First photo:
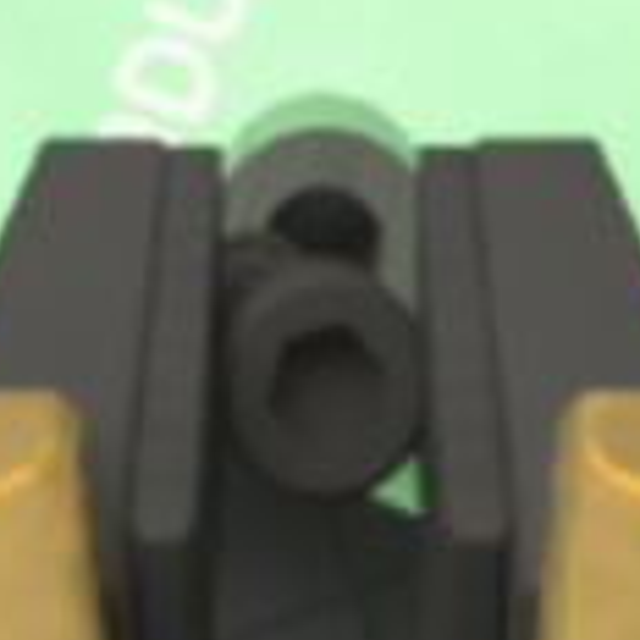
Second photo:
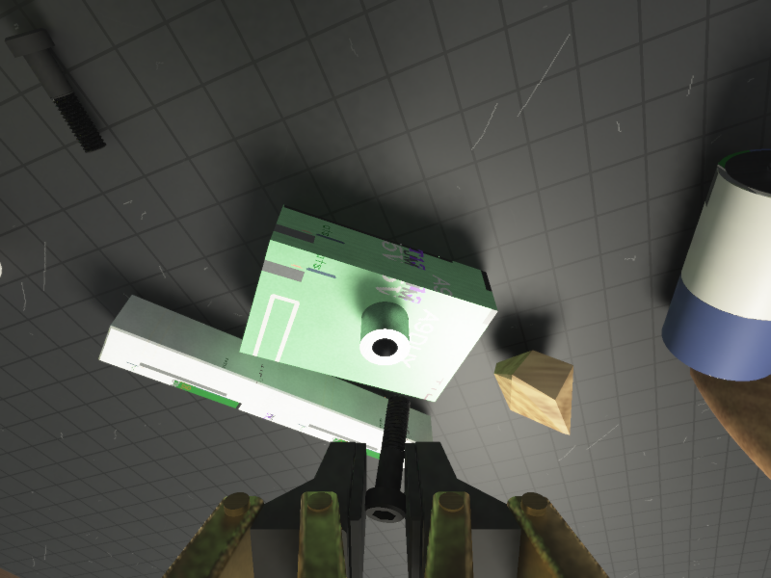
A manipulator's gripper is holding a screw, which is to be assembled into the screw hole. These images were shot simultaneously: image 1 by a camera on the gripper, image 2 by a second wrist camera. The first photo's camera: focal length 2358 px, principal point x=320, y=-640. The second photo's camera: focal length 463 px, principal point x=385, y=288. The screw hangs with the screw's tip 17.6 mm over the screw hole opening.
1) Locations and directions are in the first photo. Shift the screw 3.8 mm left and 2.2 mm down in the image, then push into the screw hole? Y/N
No. That move goes the wrong way. Tilt the screw's tail end 8° left and 6° down in the image, pivoting on its tip. Move the screw 3.8 mm right and 2.2 mm down in the image. Then slide it straight in.
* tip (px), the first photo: x=252, y=285
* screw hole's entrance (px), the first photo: x=322, y=249
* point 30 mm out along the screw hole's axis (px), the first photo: x=323, y=398
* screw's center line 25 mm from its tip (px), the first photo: x=315, y=370
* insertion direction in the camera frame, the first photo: [0.00, 0.13, 0.99]
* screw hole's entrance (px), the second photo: x=384, y=347
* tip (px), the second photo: x=399, y=401
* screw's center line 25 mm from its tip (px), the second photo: x=386, y=497
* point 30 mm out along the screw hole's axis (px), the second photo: x=384, y=437
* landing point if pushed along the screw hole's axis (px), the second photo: x=397, y=353
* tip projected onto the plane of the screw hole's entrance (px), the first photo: x=260, y=211
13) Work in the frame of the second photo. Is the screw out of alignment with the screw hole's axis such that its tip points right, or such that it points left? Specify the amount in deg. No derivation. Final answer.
right, 8°
